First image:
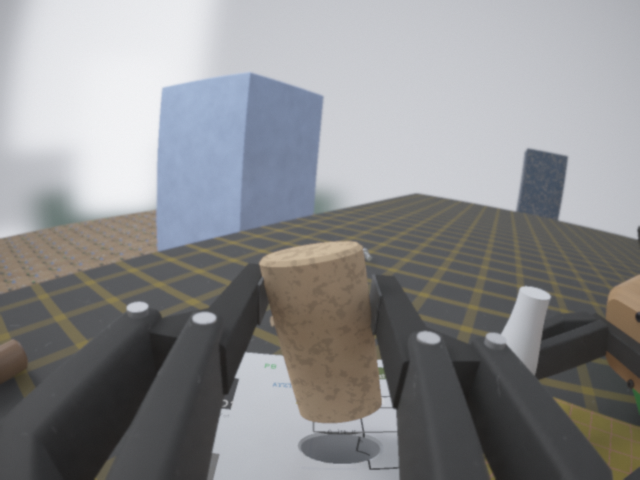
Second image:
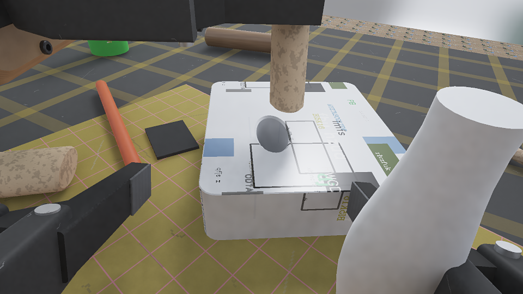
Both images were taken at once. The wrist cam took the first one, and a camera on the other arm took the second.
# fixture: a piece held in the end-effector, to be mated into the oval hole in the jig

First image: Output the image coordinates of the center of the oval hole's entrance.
[341, 447]
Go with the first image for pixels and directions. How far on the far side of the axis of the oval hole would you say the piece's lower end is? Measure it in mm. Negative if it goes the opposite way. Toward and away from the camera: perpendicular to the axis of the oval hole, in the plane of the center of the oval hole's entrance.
5
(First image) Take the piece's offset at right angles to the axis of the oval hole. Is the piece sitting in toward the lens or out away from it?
out
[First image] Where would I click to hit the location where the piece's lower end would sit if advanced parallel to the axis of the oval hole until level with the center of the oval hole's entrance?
[337, 436]
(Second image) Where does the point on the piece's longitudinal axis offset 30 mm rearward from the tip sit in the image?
[289, 32]
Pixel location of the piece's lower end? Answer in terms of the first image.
[341, 410]
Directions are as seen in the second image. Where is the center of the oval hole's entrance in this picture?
[272, 132]
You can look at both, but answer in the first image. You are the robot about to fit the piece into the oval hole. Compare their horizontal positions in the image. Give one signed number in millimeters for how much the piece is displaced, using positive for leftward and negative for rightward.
+2 mm
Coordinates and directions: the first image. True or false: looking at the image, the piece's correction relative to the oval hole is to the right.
True
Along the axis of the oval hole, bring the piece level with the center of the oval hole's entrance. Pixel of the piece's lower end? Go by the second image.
[283, 130]
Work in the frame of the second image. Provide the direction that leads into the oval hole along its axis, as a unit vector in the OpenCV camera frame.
[-0.04, 0.79, 0.61]
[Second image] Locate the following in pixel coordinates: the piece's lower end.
[286, 104]
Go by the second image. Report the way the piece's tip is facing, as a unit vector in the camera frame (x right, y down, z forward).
[-0.01, 0.92, 0.39]
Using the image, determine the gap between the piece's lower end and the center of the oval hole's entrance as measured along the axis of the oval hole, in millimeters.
14 mm
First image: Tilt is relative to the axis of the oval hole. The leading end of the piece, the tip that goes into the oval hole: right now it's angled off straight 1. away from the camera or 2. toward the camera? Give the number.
1
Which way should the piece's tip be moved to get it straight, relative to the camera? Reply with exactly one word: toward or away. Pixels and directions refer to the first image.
toward
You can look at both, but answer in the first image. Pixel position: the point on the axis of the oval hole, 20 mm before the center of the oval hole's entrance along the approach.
[347, 408]
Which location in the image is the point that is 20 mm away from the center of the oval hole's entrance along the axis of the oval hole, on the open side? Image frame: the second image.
[275, 93]
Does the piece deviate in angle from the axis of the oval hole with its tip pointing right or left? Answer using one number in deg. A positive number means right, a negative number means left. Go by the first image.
14.0
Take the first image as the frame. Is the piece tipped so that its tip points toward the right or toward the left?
Its tip points toward the right.
